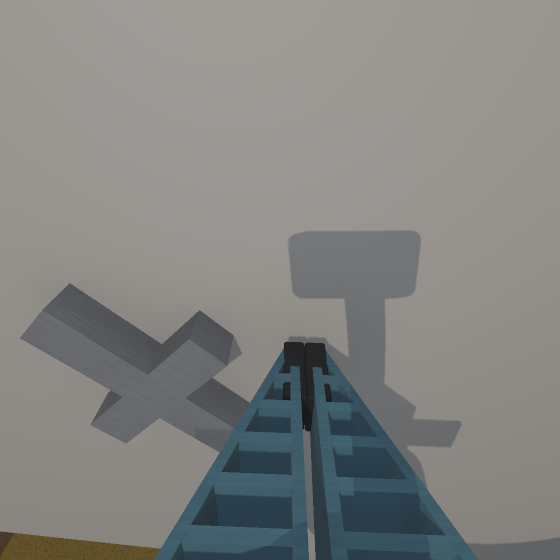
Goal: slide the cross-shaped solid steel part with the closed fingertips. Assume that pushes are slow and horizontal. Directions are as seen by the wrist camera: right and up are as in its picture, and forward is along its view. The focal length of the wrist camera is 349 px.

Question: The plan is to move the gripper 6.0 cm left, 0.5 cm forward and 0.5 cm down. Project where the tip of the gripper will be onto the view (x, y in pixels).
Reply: (154, 368)

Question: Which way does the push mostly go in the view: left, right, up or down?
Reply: left

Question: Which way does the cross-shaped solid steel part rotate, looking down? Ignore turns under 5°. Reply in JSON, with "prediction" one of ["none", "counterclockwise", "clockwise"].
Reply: {"prediction": "counterclockwise"}

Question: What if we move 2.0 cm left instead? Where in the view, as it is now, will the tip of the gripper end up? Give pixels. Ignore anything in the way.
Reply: (253, 358)
